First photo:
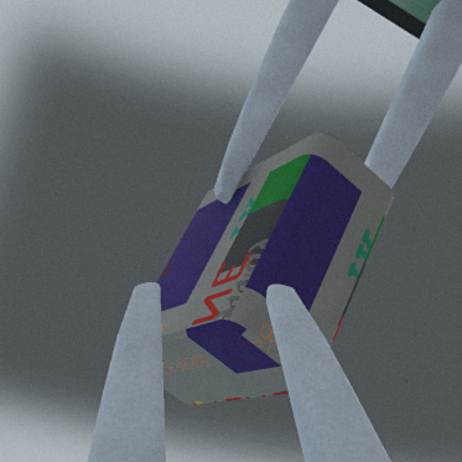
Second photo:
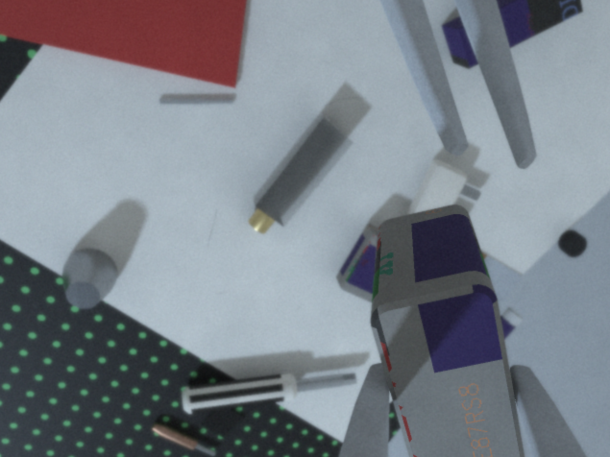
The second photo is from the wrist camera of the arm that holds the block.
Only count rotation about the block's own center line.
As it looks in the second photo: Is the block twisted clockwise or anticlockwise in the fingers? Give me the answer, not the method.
Anticlockwise

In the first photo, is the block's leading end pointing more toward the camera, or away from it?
Toward

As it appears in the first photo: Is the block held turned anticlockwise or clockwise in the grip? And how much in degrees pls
14° clockwise
